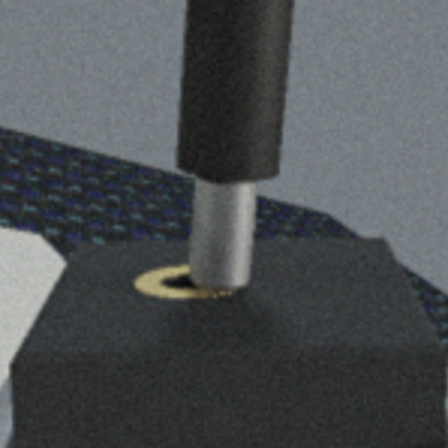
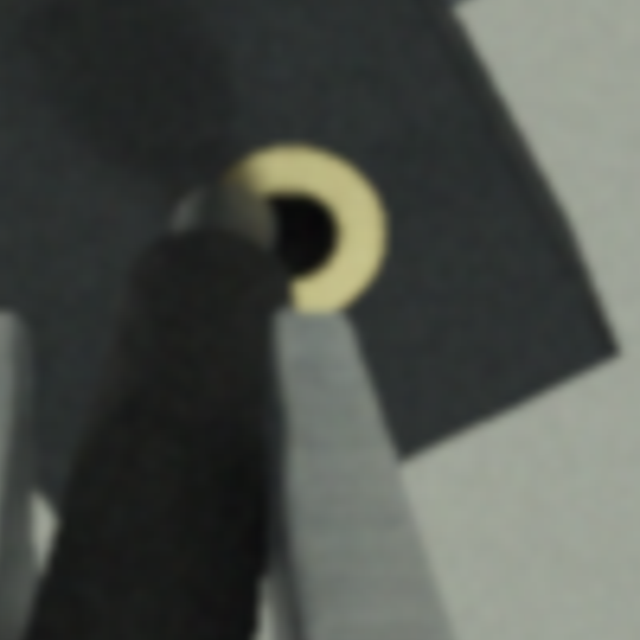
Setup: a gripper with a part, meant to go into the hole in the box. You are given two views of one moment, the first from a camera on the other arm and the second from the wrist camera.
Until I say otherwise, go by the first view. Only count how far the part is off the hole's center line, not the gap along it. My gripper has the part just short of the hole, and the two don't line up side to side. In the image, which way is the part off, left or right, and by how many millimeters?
Right, 2.5 mm
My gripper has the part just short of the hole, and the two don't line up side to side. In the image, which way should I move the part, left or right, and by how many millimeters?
Left, 2.5 mm
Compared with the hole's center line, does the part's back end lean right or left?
Right
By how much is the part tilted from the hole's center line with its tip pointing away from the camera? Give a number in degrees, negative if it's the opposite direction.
+3
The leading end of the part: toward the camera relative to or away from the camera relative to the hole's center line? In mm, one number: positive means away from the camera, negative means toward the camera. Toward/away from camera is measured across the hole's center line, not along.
-2.7
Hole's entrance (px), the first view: (191, 281)
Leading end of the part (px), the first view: (218, 285)
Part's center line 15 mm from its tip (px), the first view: (230, 124)
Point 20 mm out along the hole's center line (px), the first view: (185, 67)
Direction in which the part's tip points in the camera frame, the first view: [-0.09, 0.97, 0.23]
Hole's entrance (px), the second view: (289, 235)
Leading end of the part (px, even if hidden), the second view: (226, 221)
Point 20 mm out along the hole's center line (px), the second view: (310, 409)
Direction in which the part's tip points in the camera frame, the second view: [0.07, -0.31, 0.95]
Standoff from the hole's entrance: 0.4 mm
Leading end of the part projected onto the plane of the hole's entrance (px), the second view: (226, 218)
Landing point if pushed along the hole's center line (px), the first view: (218, 289)
